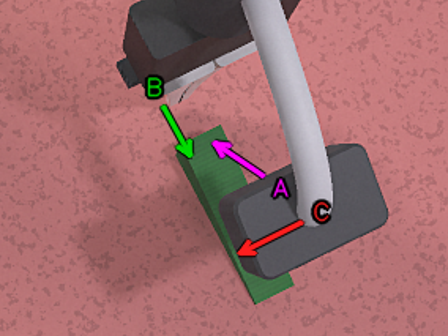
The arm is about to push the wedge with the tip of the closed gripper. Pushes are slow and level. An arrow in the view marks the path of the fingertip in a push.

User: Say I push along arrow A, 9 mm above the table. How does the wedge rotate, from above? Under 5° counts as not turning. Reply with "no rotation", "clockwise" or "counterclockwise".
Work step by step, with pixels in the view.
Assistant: The push goes from (262, 175) to (215, 143).
In the view, it goes mostly left.
The center of mass is at (226, 197).
The push's line passes above the center of mass.
Pushing left, above the center of mass, turns it counterclockwise.
Answer: counterclockwise
